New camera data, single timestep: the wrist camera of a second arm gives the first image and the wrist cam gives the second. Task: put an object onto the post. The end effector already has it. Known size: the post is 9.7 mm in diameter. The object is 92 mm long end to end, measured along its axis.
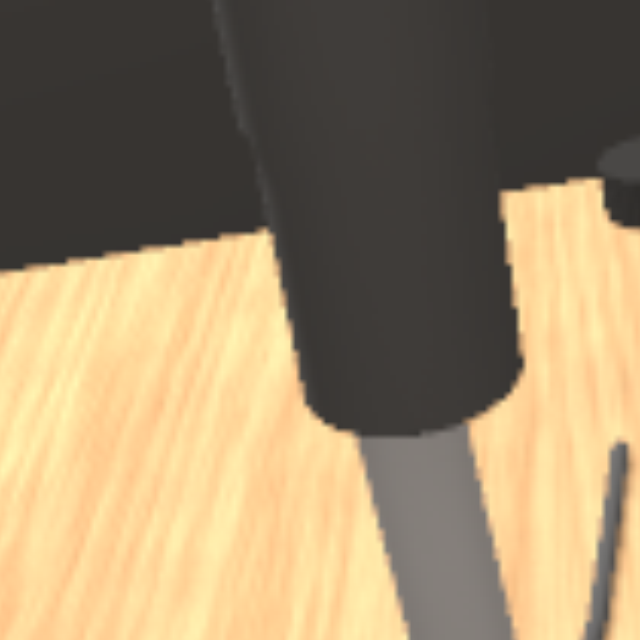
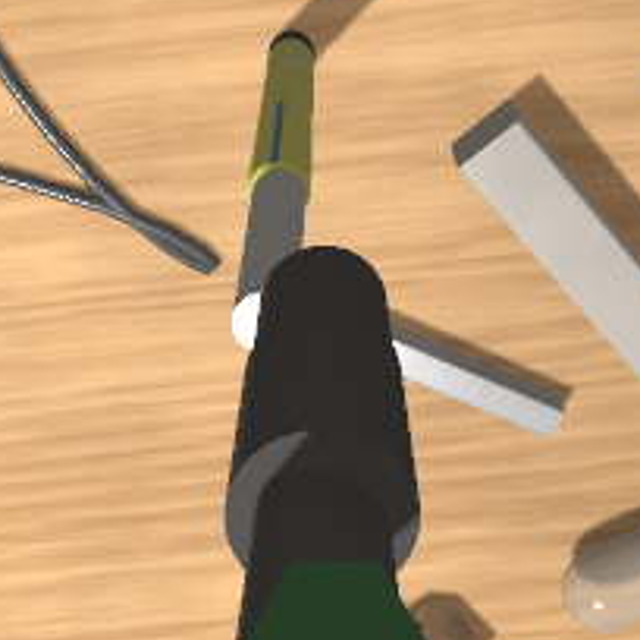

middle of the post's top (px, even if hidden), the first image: (392, 351)
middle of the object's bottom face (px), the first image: (413, 378)
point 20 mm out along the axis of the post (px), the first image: (339, 133)
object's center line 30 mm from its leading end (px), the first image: (352, 19)
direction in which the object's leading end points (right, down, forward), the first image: [0.13, 0.86, 0.49]
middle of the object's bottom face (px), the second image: (323, 305)
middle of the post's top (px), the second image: (266, 323)
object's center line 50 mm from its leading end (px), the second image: (322, 493)
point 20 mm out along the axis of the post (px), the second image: (259, 393)
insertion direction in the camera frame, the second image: [-0.01, -0.36, 0.93]
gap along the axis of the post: 2.0 mm
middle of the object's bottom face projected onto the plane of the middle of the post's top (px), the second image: (323, 298)
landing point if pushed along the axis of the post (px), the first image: (418, 399)
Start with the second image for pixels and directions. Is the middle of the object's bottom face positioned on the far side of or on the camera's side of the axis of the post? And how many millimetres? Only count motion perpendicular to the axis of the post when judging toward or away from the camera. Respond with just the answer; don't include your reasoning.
camera's side, 4.2 mm
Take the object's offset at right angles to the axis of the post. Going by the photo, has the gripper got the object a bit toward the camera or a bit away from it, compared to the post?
A bit toward the camera, 4.2 mm.
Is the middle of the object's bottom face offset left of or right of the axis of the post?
right
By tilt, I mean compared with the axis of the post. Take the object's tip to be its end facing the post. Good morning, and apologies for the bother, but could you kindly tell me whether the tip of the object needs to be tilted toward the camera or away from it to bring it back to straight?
Toward
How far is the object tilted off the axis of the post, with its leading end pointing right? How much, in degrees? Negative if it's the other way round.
0
